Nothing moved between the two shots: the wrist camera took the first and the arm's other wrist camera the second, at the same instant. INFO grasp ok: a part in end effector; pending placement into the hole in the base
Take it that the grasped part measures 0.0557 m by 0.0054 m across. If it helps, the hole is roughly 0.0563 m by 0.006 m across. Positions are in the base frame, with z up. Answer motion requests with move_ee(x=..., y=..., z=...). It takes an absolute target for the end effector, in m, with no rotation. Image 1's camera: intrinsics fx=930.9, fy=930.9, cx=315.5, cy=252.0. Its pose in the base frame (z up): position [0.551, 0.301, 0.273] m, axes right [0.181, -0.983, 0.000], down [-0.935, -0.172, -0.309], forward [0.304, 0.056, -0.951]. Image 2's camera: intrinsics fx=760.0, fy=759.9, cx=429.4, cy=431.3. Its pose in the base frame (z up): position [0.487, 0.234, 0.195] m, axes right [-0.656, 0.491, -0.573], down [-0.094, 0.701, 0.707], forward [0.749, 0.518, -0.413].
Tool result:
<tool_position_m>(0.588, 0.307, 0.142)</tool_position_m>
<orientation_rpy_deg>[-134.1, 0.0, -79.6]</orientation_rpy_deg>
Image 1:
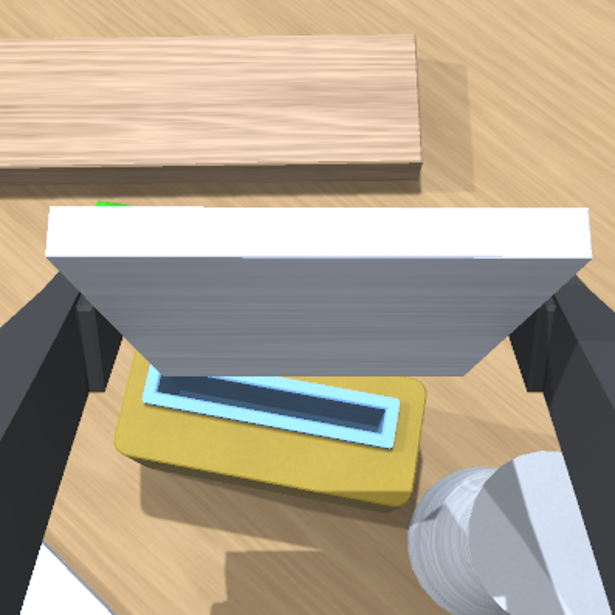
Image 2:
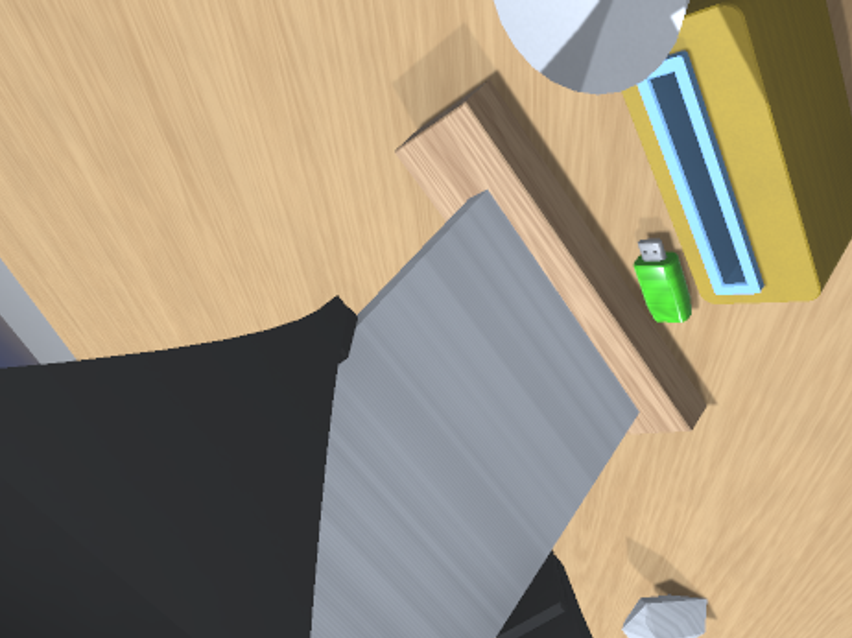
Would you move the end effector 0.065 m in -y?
move_ee(x=0.588, y=0.242, z=0.142)
